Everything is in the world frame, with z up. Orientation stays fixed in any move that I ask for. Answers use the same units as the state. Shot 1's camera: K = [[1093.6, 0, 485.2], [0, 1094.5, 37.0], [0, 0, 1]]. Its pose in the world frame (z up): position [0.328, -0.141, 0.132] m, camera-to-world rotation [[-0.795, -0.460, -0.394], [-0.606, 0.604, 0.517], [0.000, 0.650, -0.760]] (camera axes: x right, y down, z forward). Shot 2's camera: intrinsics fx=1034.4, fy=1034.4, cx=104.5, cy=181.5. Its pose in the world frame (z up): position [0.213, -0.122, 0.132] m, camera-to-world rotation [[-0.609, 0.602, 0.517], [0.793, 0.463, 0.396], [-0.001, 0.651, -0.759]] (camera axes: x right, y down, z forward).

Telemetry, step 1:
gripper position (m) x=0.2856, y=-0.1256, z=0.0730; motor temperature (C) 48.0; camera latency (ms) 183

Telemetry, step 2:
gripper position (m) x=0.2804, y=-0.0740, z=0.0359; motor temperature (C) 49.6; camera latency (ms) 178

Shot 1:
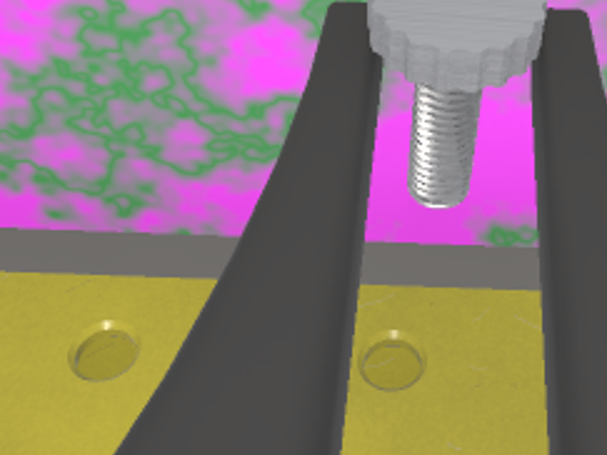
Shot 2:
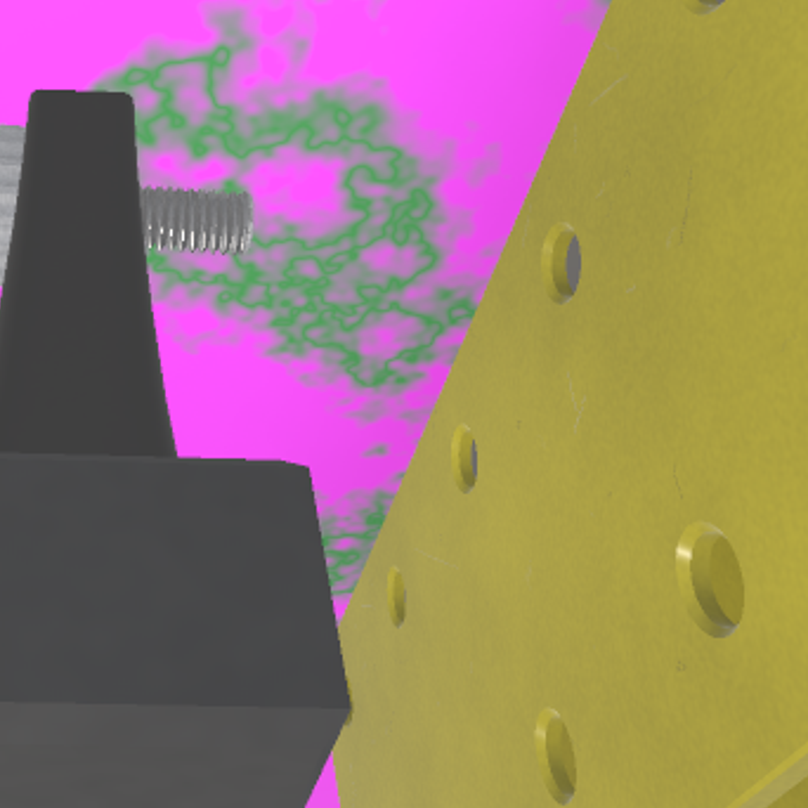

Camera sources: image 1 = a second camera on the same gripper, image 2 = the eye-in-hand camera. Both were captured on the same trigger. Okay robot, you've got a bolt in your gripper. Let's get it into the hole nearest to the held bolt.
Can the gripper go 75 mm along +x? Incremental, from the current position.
x=0.0750, y=0.0000, z=0.0000
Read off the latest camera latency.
178 ms
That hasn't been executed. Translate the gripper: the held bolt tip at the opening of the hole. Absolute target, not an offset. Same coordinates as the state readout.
x=0.2622, y=-0.0367, z=0.0342
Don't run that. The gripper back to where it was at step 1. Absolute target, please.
x=0.2856, y=-0.1256, z=0.0730
